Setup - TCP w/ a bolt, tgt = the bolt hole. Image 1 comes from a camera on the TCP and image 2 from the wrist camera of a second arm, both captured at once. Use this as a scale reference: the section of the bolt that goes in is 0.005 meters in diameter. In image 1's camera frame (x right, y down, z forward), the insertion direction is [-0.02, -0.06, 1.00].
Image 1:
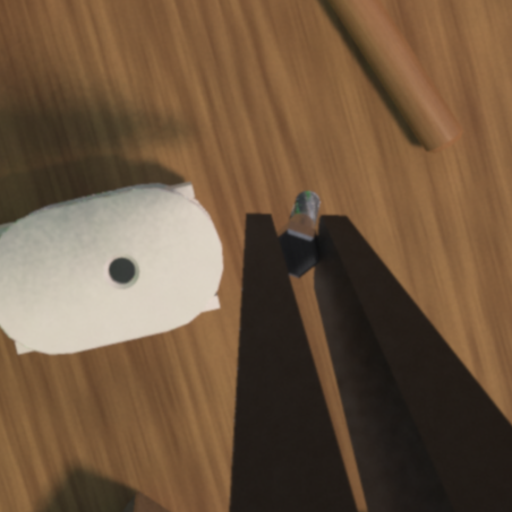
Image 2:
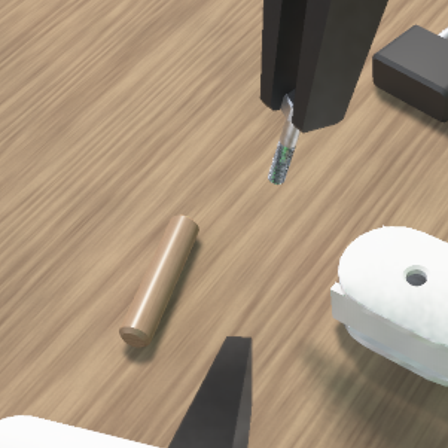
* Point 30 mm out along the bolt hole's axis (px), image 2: (420, 204)
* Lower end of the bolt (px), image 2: (276, 178)

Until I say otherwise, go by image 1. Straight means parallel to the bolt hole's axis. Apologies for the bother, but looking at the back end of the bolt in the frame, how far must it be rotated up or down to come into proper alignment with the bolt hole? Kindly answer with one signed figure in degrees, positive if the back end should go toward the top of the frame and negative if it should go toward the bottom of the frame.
+13°

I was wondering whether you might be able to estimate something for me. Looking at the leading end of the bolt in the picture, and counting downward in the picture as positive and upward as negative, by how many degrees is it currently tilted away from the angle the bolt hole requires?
-13°
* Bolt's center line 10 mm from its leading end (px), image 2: (284, 153)

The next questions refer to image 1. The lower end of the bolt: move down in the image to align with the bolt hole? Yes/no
Yes

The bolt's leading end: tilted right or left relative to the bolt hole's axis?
Right

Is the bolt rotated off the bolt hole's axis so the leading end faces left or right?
Right
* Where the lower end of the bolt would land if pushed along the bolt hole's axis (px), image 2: (284, 238)
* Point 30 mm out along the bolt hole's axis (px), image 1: (112, 295)
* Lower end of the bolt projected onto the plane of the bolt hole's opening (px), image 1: (290, 193)
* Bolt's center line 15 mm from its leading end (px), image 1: (301, 226)
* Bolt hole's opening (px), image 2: (416, 275)
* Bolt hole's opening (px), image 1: (121, 271)
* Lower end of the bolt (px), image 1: (307, 202)

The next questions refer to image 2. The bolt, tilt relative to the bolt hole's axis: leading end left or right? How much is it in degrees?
18° left

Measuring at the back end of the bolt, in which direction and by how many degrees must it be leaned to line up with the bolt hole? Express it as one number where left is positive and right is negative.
+18°
